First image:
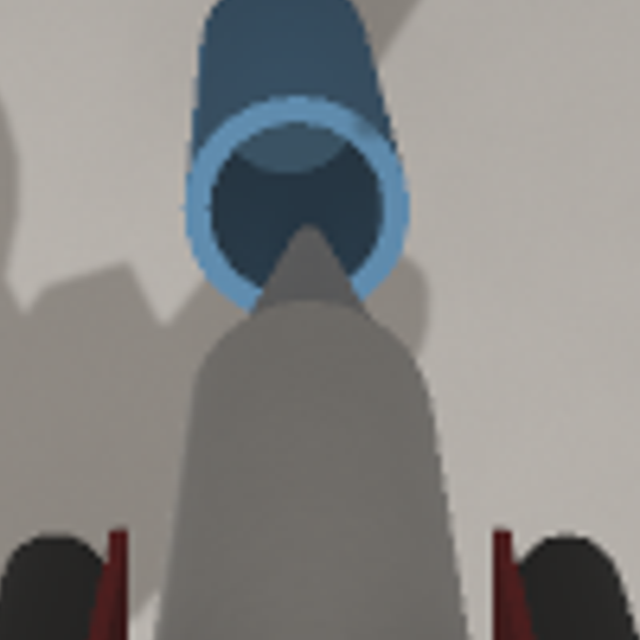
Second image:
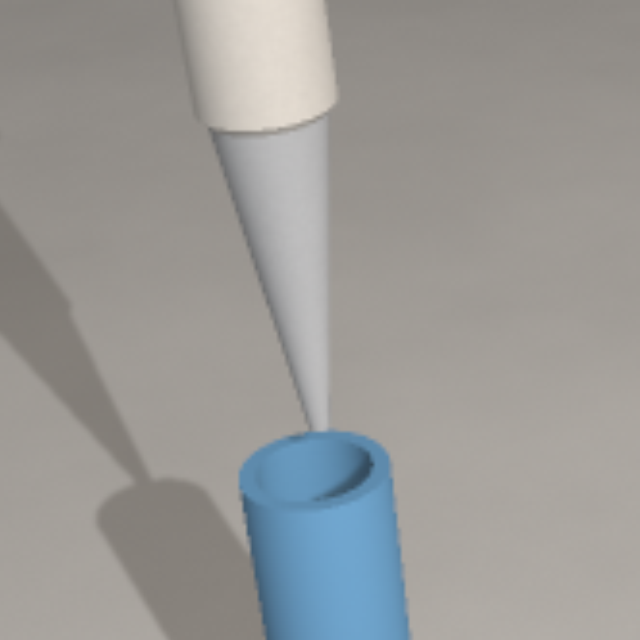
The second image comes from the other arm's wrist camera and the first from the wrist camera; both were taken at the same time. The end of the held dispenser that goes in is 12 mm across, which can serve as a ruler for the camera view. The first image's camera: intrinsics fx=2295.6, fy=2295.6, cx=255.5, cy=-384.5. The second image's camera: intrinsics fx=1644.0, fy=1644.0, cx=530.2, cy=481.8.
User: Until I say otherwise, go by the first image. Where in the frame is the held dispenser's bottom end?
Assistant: (308, 243)

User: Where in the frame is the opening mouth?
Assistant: (296, 209)

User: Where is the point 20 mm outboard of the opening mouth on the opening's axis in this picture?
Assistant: (303, 292)

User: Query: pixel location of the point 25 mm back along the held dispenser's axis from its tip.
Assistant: (309, 356)

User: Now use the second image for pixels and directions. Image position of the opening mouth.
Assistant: (314, 469)

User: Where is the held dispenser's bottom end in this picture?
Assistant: (319, 426)

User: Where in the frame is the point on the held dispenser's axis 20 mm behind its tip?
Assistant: (292, 260)

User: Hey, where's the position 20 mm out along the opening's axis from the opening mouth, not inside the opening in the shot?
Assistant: (291, 307)

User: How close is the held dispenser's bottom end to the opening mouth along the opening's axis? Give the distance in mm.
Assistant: 5 mm

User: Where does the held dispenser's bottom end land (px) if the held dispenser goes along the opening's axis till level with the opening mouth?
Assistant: (325, 468)

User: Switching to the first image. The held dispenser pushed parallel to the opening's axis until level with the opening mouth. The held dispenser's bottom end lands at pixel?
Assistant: (306, 222)

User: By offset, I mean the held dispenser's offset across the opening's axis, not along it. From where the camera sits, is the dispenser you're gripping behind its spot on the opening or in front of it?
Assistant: Behind

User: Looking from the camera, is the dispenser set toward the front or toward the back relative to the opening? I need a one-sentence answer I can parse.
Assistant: It is set toward the back.

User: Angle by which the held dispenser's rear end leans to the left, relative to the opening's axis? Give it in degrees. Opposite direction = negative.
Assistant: 1.4

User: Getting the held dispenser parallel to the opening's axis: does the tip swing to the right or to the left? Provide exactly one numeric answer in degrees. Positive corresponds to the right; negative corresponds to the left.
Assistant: -1.4

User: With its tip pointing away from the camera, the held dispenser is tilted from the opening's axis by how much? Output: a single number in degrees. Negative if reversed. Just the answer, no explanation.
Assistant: 0.7

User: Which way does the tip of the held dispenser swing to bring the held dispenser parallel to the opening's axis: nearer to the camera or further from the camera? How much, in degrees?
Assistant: nearer, 0.7°

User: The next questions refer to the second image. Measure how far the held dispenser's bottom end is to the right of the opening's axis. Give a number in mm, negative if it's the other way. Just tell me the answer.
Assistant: 1

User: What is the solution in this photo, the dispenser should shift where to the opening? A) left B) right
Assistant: A
